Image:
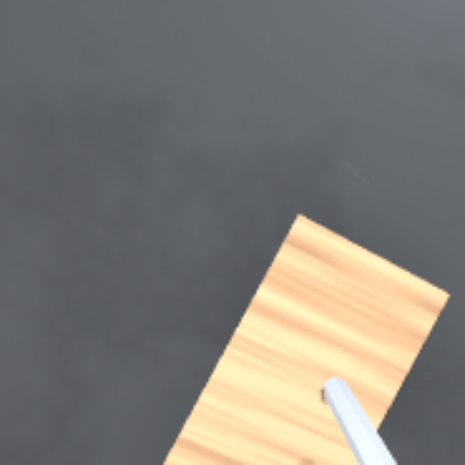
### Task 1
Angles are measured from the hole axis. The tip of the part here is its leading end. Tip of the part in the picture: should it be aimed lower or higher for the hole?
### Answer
lower
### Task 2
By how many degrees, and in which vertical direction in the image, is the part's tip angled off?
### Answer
6° up
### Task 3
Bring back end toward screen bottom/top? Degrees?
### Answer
Toward screen top, 6°
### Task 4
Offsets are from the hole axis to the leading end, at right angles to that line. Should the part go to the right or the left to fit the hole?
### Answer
It should go to the left.
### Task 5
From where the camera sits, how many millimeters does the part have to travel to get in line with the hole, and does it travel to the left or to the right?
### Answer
1.0 mm, to the left
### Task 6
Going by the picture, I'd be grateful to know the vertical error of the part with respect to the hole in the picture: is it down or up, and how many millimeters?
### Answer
Up, 6.8 mm
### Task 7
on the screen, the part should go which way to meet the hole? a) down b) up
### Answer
a
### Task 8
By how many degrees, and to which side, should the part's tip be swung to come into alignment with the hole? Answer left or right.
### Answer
12 degrees, right
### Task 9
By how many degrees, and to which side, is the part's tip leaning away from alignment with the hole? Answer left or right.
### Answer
12 degrees, left
